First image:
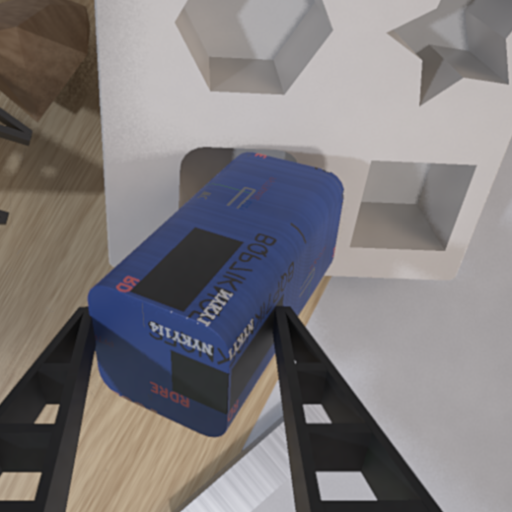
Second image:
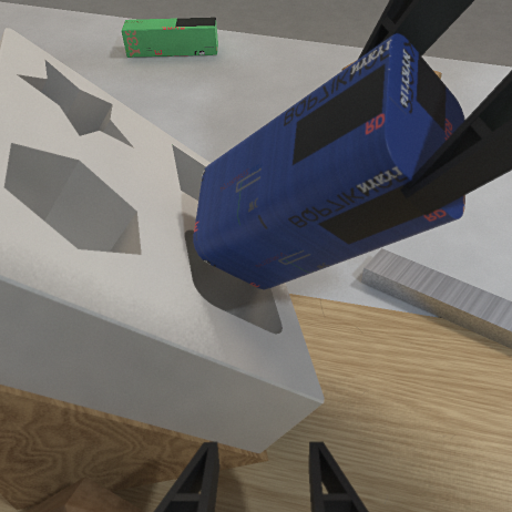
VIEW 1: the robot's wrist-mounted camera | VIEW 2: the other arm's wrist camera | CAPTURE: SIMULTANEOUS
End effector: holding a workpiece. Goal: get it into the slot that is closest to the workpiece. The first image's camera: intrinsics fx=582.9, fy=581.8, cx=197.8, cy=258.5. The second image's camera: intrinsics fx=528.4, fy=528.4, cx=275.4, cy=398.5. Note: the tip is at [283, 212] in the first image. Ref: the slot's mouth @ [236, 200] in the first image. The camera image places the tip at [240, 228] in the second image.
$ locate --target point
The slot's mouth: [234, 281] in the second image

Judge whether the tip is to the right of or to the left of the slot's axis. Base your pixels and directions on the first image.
right
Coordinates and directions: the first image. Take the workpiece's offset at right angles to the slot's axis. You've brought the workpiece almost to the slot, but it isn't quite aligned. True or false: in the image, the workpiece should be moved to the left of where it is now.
True
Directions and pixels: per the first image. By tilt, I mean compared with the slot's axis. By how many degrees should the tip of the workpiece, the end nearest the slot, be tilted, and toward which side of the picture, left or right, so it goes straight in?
29° to the left
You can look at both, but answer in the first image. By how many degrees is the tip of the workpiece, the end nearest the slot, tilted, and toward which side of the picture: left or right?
29° to the right
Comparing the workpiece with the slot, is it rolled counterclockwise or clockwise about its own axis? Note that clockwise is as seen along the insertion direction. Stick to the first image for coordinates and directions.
counterclockwise
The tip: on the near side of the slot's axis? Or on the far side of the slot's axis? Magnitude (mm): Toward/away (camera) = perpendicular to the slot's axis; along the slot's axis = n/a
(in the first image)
0 mm
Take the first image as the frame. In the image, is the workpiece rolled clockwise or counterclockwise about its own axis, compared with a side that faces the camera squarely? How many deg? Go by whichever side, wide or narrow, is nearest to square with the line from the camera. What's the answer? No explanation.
counterclockwise, 29°
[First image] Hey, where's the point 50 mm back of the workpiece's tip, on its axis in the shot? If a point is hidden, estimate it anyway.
[214, 295]
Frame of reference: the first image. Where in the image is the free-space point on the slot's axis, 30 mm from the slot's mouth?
[241, 249]
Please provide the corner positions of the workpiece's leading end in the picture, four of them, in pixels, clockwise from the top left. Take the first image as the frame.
[233, 147], [347, 174], [331, 274], [230, 243]
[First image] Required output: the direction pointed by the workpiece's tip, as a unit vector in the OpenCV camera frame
[0.49, -0.52, 0.70]
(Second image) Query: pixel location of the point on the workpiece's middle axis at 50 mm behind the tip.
[343, 175]
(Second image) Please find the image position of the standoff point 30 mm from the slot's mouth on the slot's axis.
[286, 223]
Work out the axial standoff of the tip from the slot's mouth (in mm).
13 mm
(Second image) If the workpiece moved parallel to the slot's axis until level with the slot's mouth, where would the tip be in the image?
[220, 252]
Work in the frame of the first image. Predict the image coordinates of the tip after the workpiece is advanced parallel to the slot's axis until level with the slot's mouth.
[279, 193]
